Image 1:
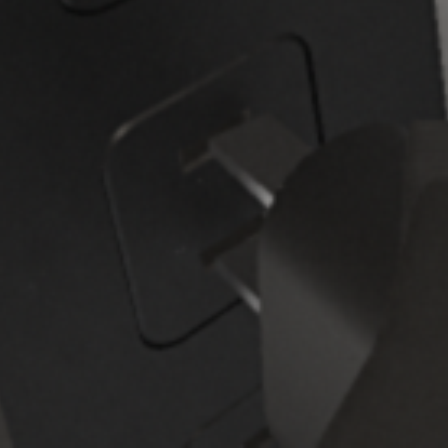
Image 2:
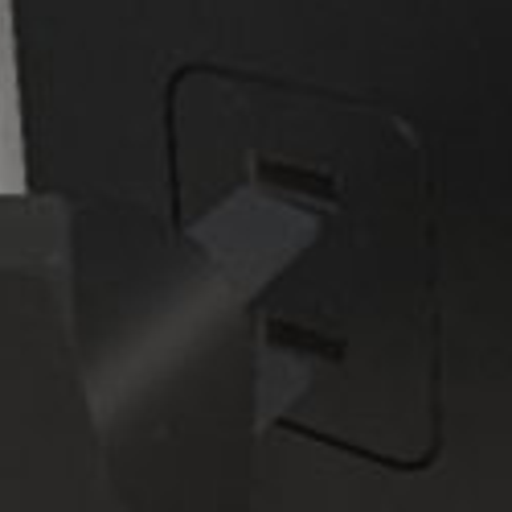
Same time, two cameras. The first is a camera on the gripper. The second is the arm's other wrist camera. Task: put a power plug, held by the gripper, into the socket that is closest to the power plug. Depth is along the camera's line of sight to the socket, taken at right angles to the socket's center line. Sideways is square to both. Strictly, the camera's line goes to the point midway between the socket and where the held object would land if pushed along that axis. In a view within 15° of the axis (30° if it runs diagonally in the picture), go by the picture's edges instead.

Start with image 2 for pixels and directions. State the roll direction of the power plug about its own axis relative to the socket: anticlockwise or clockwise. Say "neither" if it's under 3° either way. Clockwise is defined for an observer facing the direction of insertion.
clockwise
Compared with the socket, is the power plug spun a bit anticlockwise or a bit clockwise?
clockwise
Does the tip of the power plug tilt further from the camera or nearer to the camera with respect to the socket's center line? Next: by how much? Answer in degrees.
2° nearer
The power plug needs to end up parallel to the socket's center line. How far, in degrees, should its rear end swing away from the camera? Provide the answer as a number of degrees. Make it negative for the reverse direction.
-2
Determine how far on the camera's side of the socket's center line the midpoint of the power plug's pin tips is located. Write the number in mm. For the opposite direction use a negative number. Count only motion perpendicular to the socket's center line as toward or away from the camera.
-1.2
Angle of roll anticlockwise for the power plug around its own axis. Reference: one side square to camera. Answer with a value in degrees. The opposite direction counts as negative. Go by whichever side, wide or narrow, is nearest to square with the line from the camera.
34
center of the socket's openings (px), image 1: (226, 192)
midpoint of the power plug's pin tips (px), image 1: (240, 189)
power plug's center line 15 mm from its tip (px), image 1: (333, 275)
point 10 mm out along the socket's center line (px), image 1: (287, 253)
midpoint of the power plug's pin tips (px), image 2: (279, 282)
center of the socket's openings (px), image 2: (297, 262)
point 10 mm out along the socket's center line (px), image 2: (221, 324)
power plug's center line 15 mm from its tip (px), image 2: (161, 392)
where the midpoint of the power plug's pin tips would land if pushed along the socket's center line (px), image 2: (290, 273)
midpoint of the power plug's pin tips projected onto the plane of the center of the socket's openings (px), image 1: (231, 180)
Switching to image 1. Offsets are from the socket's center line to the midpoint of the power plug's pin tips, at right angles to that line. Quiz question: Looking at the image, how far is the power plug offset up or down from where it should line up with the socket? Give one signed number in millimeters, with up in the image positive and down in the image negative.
+1.0 mm
